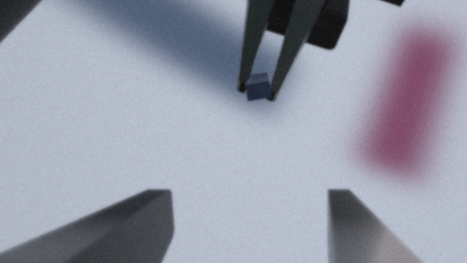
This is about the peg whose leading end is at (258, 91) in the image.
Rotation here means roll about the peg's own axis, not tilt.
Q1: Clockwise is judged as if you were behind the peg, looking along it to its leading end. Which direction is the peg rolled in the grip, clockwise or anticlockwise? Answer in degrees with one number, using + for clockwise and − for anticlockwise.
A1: 26
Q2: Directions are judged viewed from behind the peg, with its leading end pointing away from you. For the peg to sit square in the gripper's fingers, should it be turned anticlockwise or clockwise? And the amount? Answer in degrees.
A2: anticlockwise, 26°
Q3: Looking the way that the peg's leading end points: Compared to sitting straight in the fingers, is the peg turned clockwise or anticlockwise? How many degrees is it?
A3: clockwise, 26°
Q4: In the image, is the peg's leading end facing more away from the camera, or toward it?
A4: toward
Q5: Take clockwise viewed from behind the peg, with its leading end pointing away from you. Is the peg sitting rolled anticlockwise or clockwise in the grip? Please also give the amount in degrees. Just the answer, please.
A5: clockwise, 26°
